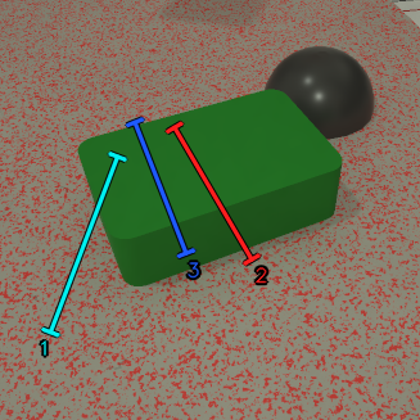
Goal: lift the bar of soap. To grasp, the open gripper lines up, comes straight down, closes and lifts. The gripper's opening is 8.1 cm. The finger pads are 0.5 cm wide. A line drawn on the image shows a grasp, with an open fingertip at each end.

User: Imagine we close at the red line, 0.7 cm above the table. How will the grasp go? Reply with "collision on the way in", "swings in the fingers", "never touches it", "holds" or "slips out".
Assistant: holds
